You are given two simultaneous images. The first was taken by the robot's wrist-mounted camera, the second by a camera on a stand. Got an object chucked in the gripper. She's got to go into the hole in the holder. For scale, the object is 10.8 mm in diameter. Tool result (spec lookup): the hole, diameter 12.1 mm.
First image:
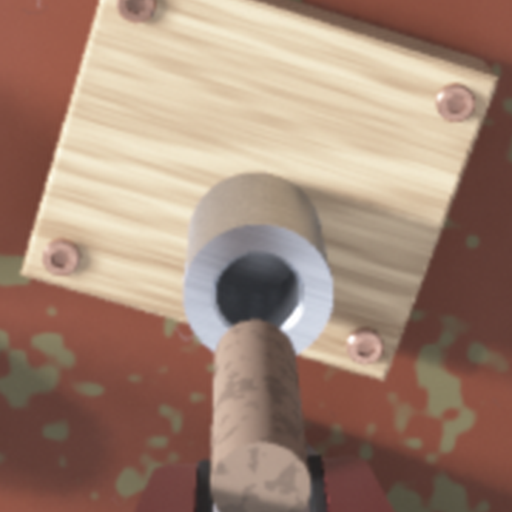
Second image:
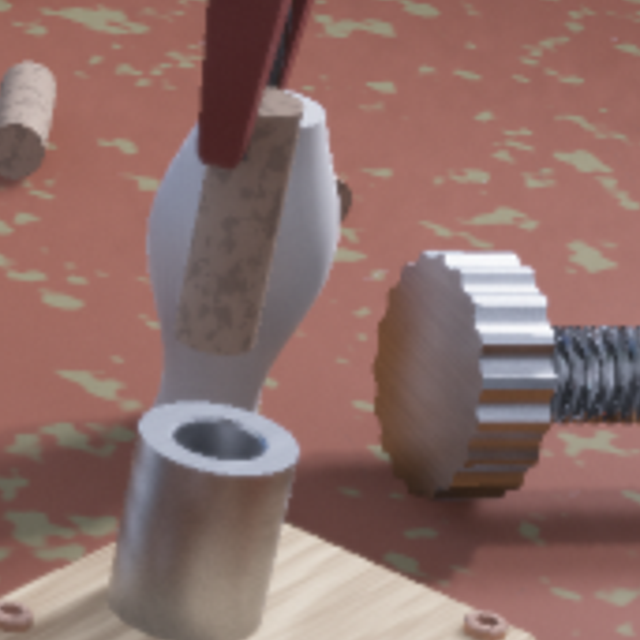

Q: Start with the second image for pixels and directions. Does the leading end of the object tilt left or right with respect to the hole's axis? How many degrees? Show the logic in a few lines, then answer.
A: Leading end at (214, 337)
30 mm back along its center line: (257, 124)
If it were straight, that would be at (257, 124)
The difference has a component of 0.0 px right
At about 7.94 px/mm, that's 0.0 / 7.94 = 0.0 mm
Its tail end leans asin(0.0 / 30) = 0° that way
So: 0°
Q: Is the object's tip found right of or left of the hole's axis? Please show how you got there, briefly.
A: Leading end at (214, 337), hole at (218, 438)
Gap along the axis ≈ 13.5 mm
Pushed straight in, it lands at (195, 429)
Its miss has a component of 24.7 px left
Scale that way ≈ 7.6 px/mm
Offset = 24.7 / 7.6 = 3.2 mm
So: left
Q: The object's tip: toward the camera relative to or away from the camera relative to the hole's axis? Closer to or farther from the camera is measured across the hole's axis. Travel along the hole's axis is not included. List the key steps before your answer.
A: The second image: leading end at (214, 337), hole at (218, 438)
The first image: leading end at (255, 358), hole at (258, 295)
Let g be the gap along the axis, d the offset away from the second image's camera, and s the offset to the right in the second image
s ≈ -3.3 mm
In the second image it looks 12.8 mm out along the axis: 0.91 g + 0.42 d = 12.8
In the first image it looks -0.8 mm across the axis (right is positive): -0.99 d - 0.15 s = -0.8
Solving: g = 13.5 mm, d = 1.3 mm
So: away
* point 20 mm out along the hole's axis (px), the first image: (261, 354)
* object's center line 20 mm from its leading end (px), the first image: (258, 429)
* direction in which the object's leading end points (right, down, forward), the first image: [-0.01, -0.27, 0.96]
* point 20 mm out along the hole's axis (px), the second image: (247, 301)
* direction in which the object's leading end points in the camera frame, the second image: [-0.10, 0.86, 0.50]
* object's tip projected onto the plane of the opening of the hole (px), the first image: (253, 318)
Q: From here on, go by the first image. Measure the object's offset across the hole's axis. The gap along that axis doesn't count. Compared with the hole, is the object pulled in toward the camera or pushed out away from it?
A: Pushed out
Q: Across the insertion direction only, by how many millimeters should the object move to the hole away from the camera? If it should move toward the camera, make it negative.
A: -3.4 mm
